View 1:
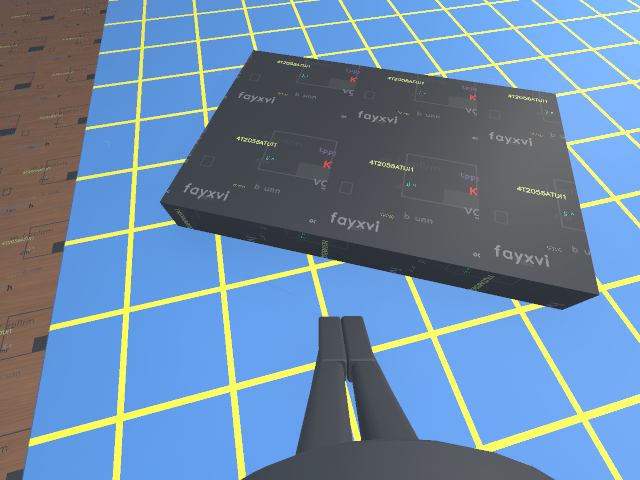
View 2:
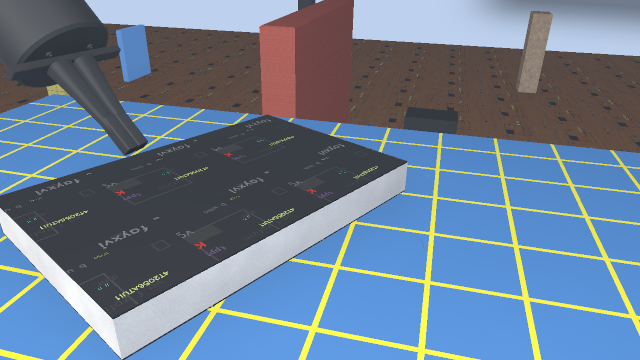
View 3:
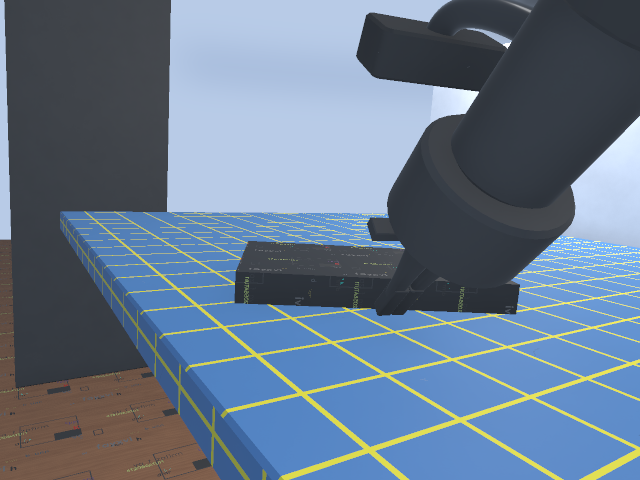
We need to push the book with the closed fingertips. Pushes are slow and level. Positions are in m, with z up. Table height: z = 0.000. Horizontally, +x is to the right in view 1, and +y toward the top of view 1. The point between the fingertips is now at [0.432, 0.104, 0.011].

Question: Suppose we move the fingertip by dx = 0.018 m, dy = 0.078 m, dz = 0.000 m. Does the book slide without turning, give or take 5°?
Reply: Yes.

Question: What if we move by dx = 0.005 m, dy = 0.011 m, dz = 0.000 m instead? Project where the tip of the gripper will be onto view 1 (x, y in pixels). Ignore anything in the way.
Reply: [350, 302]

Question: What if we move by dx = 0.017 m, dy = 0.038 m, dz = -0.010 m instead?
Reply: [368, 258]

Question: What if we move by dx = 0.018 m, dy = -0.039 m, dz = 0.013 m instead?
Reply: [398, 432]

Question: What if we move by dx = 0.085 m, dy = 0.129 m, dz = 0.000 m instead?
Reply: [464, 124]

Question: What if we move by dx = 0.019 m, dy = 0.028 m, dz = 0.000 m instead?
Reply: [378, 267]
